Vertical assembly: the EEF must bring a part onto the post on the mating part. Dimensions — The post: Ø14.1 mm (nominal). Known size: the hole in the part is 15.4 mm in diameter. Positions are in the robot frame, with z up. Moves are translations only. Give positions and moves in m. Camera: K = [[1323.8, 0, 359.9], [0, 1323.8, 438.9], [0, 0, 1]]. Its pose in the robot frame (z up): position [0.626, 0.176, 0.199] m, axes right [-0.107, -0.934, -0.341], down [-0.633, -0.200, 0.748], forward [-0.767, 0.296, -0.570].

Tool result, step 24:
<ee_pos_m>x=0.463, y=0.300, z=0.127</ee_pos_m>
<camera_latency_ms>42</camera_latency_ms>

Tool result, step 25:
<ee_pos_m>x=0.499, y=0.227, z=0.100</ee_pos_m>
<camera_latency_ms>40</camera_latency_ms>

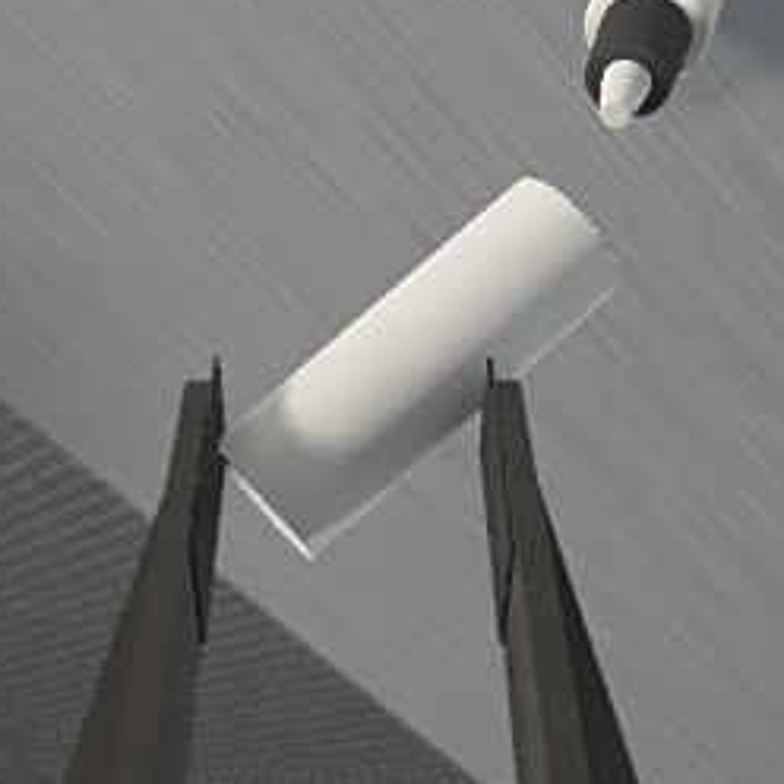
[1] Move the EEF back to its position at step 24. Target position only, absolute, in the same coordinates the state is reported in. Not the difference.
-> x=0.463, y=0.300, z=0.127
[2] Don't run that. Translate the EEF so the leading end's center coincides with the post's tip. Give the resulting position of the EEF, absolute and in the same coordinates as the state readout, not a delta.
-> x=0.500, y=0.226, z=0.076
